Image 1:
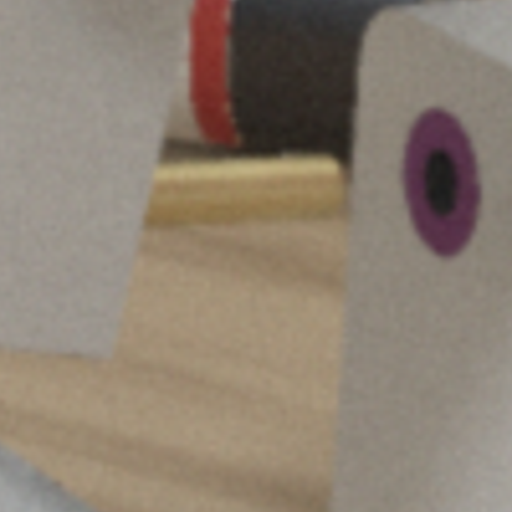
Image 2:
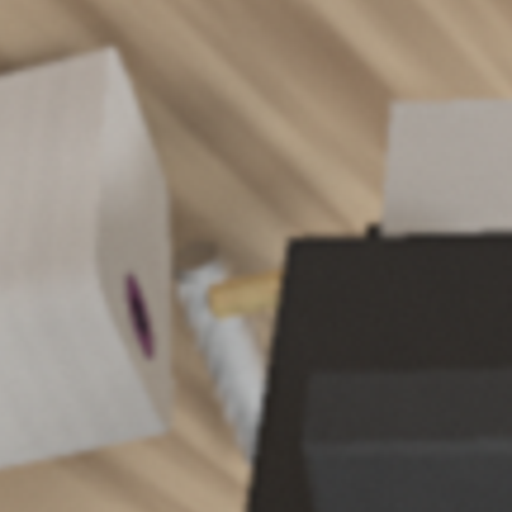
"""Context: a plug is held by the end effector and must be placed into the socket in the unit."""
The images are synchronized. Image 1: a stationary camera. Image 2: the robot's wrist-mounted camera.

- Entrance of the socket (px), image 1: (441, 182)
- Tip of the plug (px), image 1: (333, 187)
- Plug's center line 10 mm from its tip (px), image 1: (192, 194)
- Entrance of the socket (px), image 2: (139, 316)
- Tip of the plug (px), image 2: (209, 302)
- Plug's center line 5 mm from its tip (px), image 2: (255, 293)
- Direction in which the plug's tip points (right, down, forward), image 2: [-0.98, 0.22, -0.01]
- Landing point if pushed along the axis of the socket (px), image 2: (139, 319)
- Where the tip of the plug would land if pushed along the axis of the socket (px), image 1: (442, 174)
